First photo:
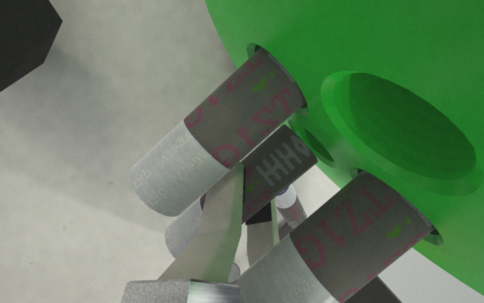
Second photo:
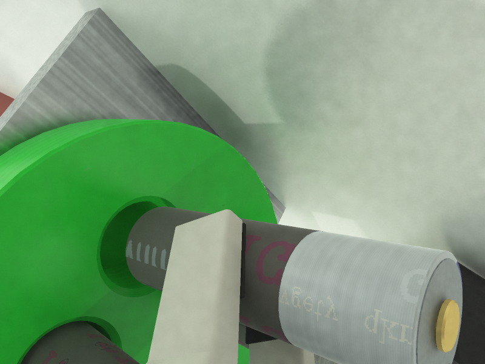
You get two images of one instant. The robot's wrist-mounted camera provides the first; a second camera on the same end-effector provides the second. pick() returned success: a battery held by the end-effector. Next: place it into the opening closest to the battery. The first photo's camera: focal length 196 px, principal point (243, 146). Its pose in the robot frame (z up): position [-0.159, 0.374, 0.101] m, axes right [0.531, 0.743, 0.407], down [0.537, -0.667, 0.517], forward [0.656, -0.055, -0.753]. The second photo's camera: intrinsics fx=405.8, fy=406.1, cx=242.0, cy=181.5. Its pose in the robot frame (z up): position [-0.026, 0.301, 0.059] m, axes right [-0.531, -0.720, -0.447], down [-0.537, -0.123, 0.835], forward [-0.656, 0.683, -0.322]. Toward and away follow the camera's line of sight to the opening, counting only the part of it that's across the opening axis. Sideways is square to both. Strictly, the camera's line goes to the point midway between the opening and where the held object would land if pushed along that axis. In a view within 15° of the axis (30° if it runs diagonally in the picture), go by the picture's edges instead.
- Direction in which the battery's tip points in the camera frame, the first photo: [0.74, -0.66, -0.13]
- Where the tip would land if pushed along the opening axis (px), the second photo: (155, 243)
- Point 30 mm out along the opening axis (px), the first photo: (256, 190)
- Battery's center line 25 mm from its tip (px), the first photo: (255, 180)
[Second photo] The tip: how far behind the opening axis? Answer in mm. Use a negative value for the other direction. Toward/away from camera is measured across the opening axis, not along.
2.5
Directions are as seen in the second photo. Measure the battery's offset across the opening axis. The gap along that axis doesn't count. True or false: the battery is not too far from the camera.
False
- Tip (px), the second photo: (160, 246)
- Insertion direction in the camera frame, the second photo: [-0.72, -0.12, 0.68]
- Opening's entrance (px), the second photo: (145, 246)
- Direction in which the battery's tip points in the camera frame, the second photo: [-0.72, -0.05, 0.69]
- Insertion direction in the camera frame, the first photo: [0.74, -0.67, -0.06]
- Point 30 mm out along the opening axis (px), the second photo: (224, 279)
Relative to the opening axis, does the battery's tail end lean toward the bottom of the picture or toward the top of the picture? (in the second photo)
Up
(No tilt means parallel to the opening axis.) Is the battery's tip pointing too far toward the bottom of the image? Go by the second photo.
Yes
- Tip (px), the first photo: (300, 142)
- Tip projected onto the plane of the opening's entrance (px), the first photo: (305, 138)
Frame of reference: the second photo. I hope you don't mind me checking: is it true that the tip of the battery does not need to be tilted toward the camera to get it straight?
No
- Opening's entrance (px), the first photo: (310, 143)
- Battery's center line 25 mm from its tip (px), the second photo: (226, 264)
